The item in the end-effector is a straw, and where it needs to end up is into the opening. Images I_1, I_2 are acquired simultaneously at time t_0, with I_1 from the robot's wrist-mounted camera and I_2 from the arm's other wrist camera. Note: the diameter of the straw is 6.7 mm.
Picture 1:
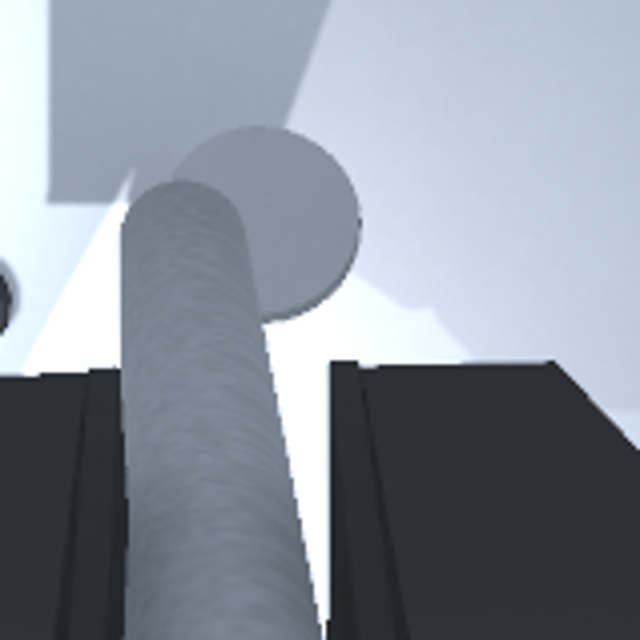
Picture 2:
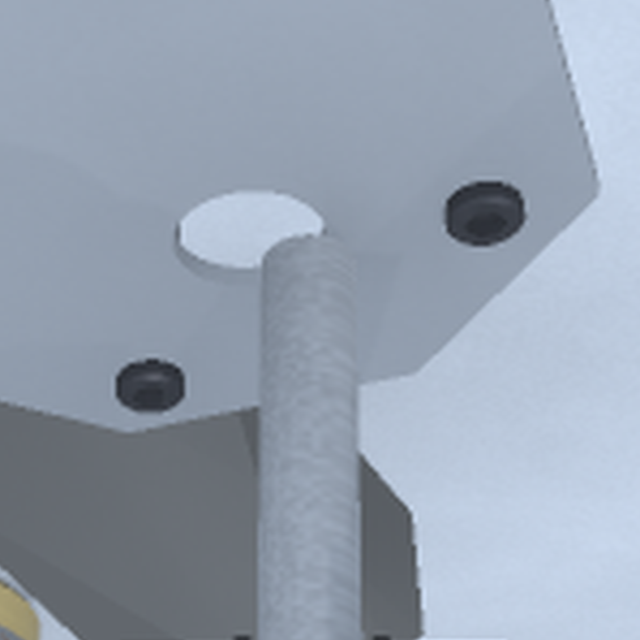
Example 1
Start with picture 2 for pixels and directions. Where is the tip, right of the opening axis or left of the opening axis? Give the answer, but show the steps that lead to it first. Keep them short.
Tip at (308, 264), opening at (249, 240)
Gap along the axis ≈ 2.2 mm
Pushed straight in, it lands at (307, 239)
Its miss has a component of 57.6 px right
Scale that way ≈ 14.01 px/mm
Offset = 57.6 / 14.01 = 4.1 mm
So: right

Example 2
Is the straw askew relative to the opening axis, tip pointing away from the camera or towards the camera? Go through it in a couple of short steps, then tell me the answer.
If it were straight, the straw would be seen about 53° from end-on
It's seen about 52° from end-on
Its tail end leans 53 - 52 = 1° towards the camera, so its tip points away from the camera
So: away

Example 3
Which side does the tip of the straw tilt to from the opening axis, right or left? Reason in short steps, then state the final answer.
Tip at (308, 264)
20 mm back along its center line: (309, 504)
If it were straight, that would be at (320, 507)
The difference has a component of 11.1 px left
At about 15.02 px/mm, that's 11.1 / 15.02 = 0.7 mm
Its tail end leans asin(0.7 / 20) = 2° that way, so its tip points right
So: right
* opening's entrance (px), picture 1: (260, 226)
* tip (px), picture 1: (182, 242)
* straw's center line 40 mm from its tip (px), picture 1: (218, 598)
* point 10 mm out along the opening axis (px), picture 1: (265, 284)
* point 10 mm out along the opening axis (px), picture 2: (253, 356)
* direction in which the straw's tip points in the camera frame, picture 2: [0.06, -0.88, 0.48]
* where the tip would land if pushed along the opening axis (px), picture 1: (183, 230)

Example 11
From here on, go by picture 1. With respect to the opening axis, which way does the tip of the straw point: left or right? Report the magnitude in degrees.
left, 2 deg

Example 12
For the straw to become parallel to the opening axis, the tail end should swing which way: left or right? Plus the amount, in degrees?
left, 2 deg
